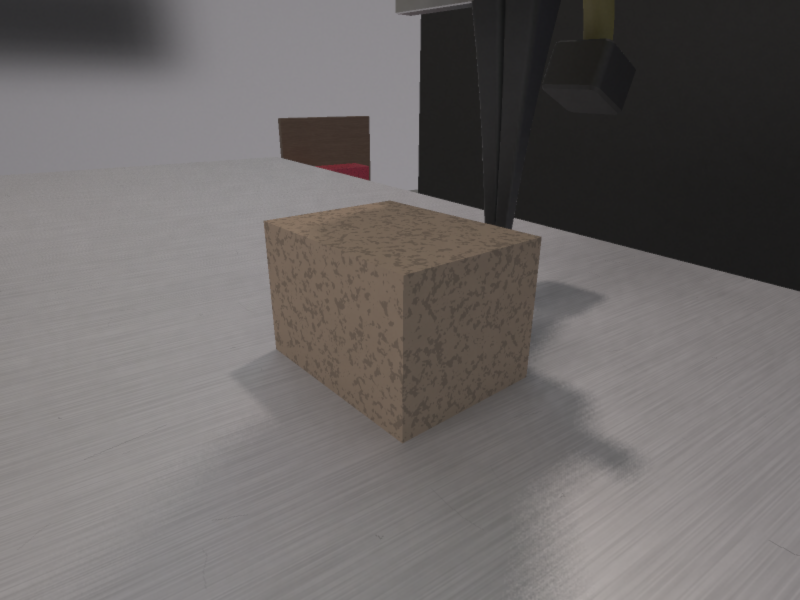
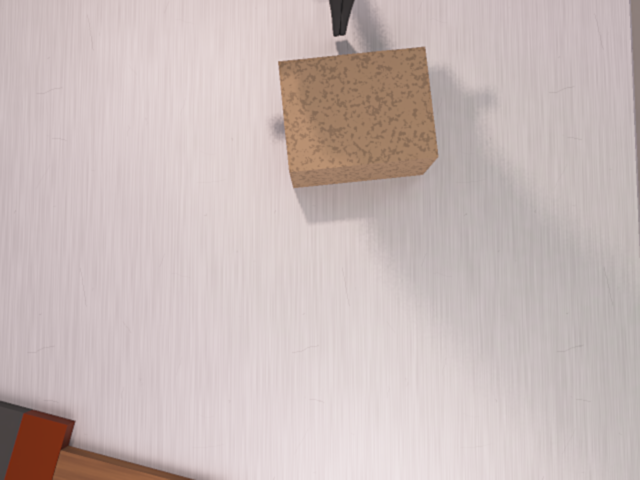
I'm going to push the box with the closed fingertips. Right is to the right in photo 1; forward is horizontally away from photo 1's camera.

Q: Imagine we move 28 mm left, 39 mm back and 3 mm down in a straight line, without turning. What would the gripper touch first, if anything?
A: The box
